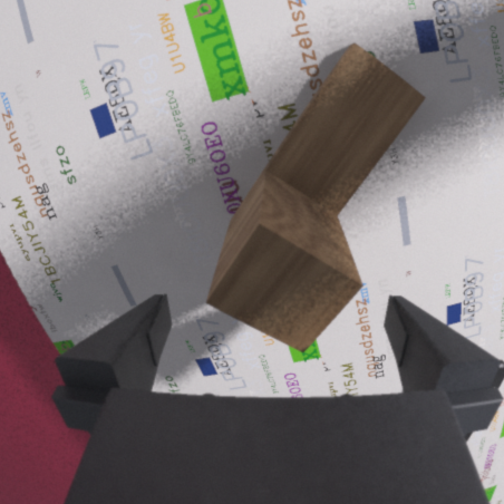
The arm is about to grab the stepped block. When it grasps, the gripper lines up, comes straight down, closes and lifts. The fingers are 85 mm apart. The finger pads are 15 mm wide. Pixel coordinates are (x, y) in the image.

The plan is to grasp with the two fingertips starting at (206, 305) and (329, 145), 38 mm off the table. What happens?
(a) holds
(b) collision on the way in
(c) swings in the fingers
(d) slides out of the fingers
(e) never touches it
a
